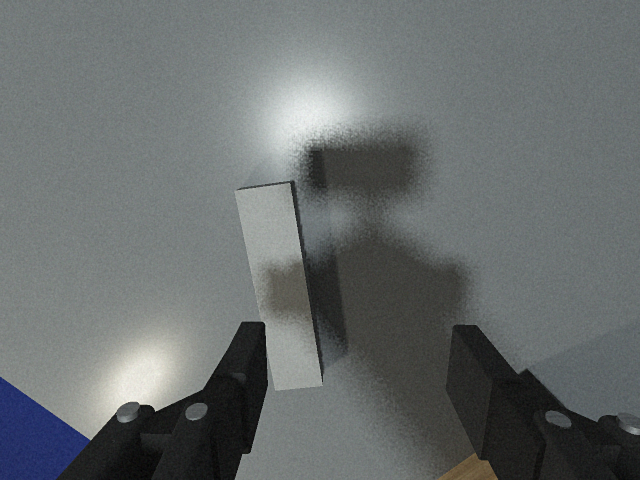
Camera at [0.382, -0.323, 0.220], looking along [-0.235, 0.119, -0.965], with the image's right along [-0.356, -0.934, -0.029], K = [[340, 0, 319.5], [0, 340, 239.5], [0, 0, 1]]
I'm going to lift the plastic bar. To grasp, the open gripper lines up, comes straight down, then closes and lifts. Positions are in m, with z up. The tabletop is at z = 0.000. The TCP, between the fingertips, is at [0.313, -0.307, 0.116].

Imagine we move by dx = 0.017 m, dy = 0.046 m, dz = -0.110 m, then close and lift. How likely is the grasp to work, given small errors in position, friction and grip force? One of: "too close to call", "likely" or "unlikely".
likely
